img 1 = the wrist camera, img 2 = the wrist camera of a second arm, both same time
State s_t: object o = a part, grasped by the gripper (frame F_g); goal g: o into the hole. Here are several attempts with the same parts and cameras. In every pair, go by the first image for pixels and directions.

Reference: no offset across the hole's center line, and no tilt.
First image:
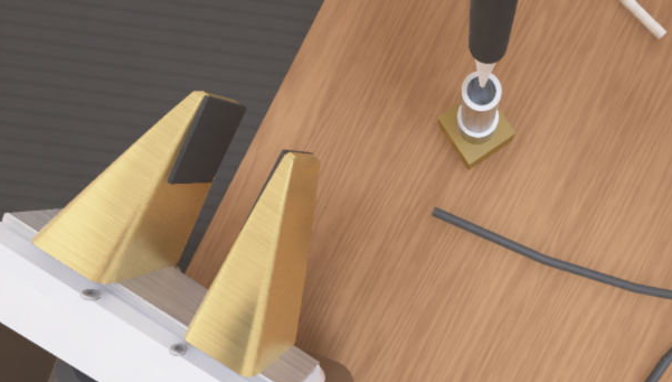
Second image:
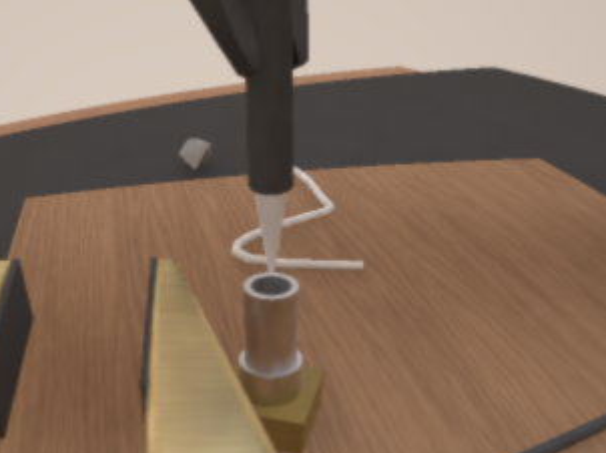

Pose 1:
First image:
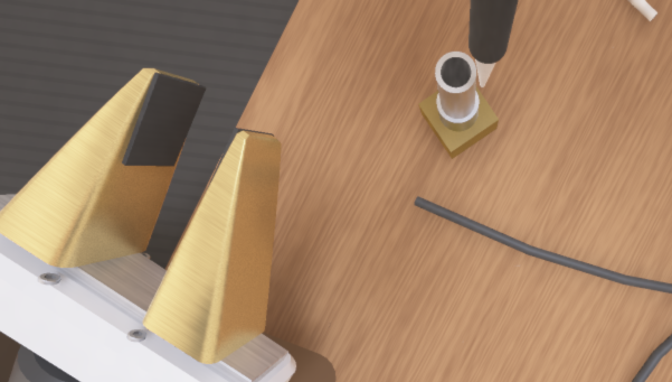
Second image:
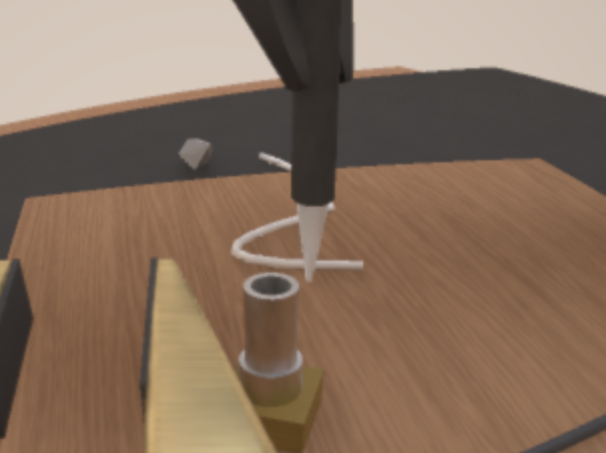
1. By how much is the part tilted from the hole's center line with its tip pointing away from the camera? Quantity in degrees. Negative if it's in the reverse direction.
0
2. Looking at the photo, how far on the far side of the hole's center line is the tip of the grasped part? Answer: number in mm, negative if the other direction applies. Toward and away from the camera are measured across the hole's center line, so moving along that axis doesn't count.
-5.5

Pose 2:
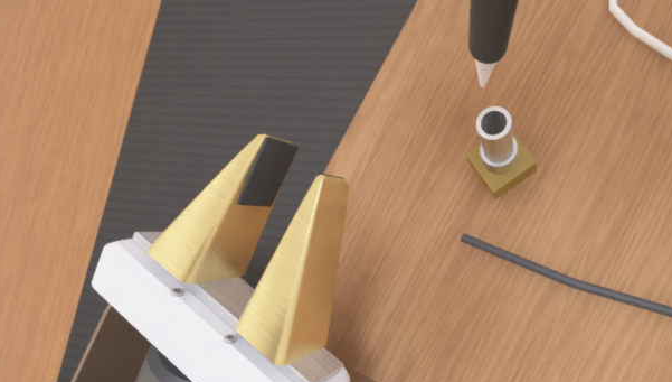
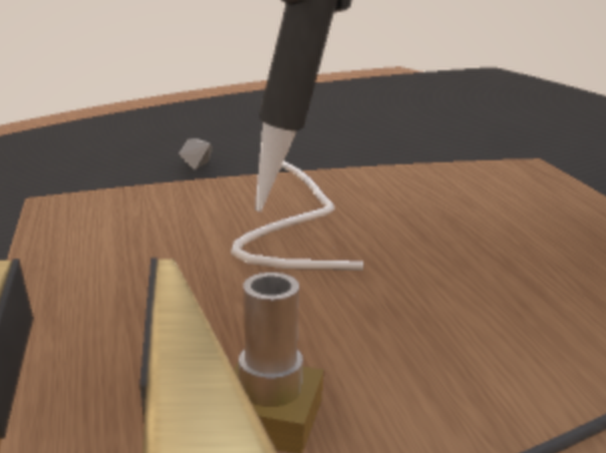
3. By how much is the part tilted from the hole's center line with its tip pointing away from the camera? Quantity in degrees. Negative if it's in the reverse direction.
11
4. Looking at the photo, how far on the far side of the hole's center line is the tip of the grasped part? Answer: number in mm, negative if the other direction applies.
3.7

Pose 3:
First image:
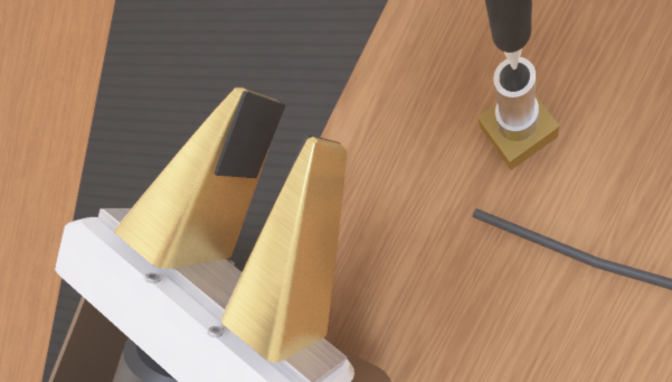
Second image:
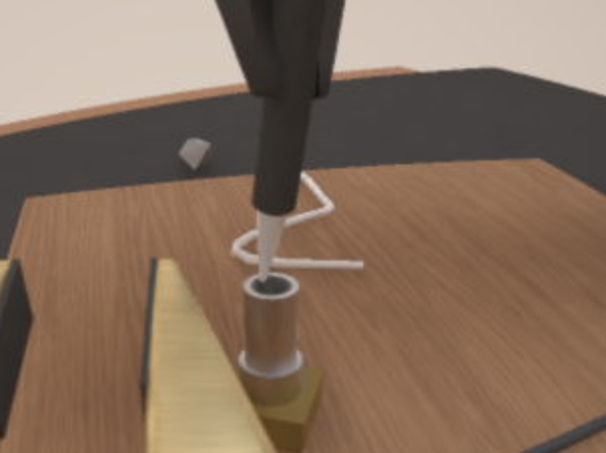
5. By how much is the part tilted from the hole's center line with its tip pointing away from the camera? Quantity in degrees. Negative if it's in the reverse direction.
11
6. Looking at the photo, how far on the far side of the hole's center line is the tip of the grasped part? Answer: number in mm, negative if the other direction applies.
4.4
